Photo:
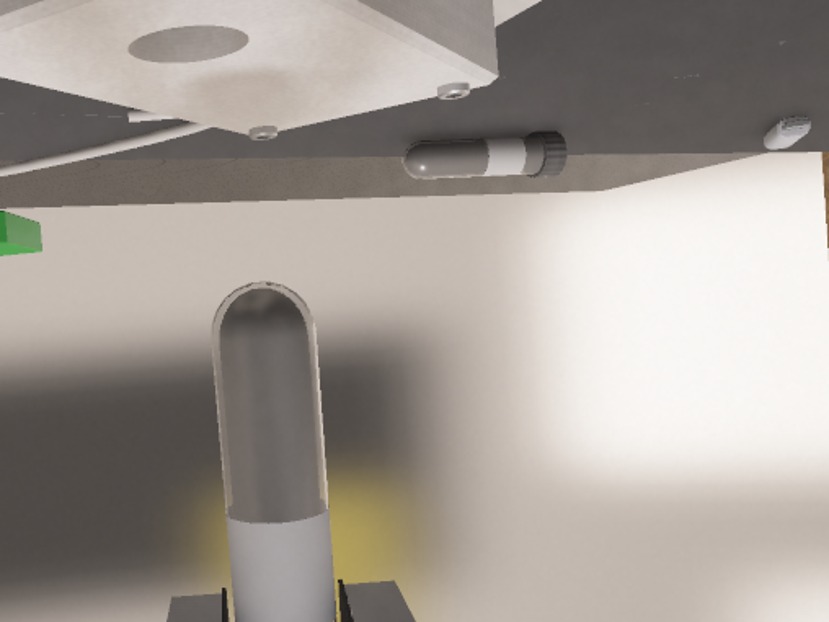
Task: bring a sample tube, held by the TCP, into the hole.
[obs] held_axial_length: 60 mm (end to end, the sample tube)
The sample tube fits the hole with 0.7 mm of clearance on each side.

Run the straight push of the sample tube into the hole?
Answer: No. Tilt the sample tube's tail end 6° towards the camera, pivoting on its tip. Move the sample tube 6.3 mm left and 3.8 mm towards the camera. Then guide it straight in.
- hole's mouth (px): (188, 45)
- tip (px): (259, 282)
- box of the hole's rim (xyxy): [127, 25, 248, 63]
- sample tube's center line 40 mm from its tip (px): (282, 583)
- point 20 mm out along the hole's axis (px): (202, 208)
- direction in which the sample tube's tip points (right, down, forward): [-0.09, -0.99, -0.14]
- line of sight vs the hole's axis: 74°
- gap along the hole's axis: 29.5 mm
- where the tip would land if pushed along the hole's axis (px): (239, 49)
